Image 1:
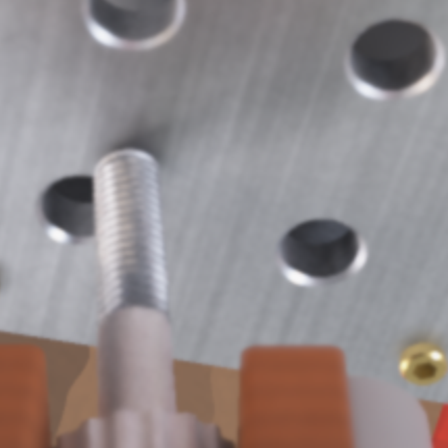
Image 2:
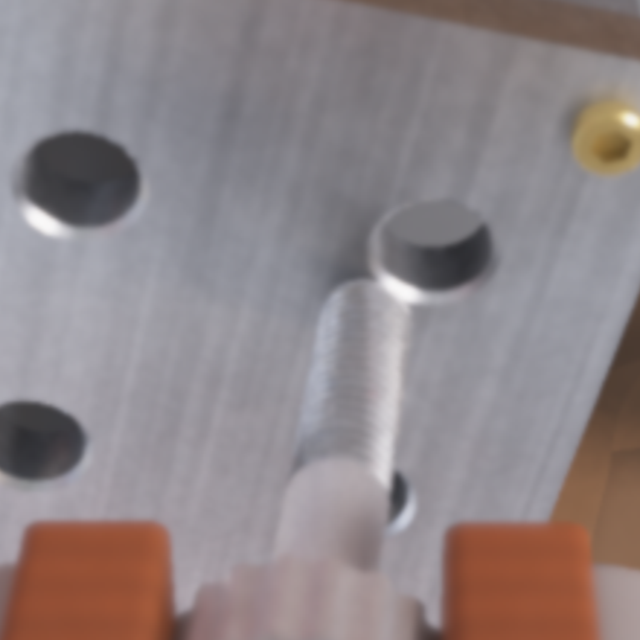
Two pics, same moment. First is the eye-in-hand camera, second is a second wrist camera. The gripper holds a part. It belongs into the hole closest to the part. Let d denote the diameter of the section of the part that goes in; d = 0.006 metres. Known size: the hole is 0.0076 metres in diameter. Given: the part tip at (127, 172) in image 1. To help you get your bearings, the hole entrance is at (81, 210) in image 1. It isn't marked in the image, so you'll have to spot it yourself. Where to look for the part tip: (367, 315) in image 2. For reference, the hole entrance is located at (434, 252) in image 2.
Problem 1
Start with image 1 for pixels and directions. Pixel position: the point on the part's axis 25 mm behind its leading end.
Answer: (136, 409)
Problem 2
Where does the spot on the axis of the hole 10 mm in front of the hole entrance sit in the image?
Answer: (72, 288)
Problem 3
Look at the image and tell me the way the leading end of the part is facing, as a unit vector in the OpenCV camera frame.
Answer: [-0.09, -0.59, 0.80]
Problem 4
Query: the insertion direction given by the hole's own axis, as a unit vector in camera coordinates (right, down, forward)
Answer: [-0.02, -0.52, 0.86]
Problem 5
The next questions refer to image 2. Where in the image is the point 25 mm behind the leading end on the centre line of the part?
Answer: (322, 591)
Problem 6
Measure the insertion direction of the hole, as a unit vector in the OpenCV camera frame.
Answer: [-0.02, -0.52, 0.86]
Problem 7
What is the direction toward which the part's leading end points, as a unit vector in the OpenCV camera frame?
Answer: [0.06, -0.44, 0.90]
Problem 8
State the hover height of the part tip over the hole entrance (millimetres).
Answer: 0 mm
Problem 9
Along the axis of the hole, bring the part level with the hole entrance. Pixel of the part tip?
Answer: (367, 311)
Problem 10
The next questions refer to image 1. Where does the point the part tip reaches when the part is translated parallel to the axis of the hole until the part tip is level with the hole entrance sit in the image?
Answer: (127, 169)
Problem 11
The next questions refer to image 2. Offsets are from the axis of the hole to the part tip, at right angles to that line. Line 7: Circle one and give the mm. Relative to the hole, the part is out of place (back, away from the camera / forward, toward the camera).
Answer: Back, away from the camera, 5 mm
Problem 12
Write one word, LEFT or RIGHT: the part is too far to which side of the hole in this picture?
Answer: LEFT
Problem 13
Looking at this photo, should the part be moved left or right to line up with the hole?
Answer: It should be moved right.
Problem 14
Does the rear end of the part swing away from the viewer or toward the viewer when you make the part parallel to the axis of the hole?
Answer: away
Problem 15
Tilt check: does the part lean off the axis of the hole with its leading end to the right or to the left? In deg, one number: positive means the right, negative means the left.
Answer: 5
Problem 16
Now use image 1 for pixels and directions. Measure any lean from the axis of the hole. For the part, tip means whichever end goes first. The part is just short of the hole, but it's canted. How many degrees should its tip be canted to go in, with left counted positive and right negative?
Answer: -5°
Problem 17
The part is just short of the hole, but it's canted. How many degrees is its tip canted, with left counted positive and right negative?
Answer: +5°
